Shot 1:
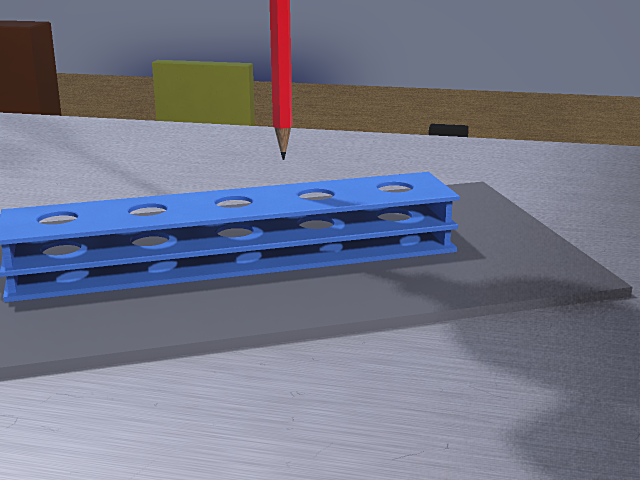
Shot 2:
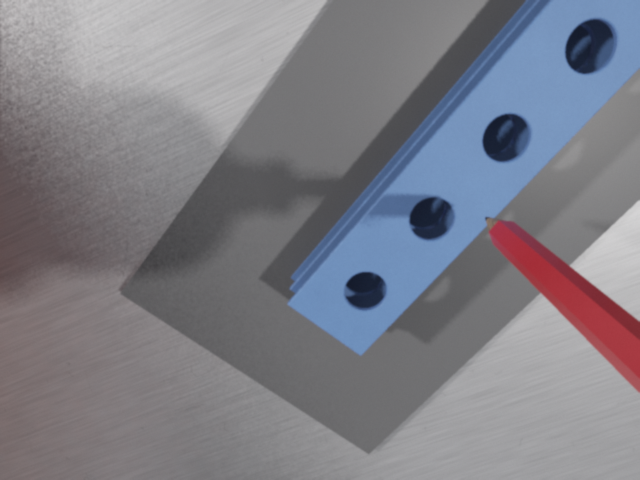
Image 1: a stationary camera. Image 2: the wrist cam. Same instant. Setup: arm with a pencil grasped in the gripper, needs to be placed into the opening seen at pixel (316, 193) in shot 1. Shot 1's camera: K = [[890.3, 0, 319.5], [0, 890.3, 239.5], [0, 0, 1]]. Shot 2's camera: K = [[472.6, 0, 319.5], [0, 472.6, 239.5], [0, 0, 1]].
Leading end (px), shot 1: (283, 159)
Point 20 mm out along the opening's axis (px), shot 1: (315, 152)
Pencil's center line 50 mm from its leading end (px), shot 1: (280, 50)
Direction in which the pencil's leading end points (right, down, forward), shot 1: [0.01, 0.93, 0.37]
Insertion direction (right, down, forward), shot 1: [0.01, 0.93, 0.37]
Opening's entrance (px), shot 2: (432, 219)
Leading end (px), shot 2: (486, 217)
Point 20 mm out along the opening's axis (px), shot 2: (445, 237)
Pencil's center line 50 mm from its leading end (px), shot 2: (554, 278)
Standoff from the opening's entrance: 15 mm
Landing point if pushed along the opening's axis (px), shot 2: (472, 205)
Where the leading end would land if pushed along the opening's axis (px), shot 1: (284, 190)

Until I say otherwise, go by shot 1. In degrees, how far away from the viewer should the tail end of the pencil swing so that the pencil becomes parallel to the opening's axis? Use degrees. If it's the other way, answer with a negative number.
0

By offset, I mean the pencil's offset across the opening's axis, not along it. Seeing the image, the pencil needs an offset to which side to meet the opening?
The right

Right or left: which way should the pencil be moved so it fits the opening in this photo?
right

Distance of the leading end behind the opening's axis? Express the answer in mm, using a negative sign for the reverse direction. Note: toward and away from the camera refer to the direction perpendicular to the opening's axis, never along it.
5

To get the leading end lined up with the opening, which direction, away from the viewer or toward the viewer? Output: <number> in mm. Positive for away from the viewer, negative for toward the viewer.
-5
